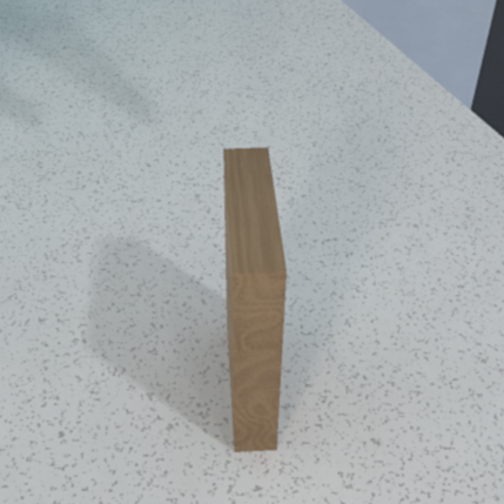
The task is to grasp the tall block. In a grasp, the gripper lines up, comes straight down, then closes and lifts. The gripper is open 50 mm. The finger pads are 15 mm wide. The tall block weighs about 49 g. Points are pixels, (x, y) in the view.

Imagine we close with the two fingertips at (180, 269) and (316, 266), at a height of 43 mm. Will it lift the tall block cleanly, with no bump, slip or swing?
Yes
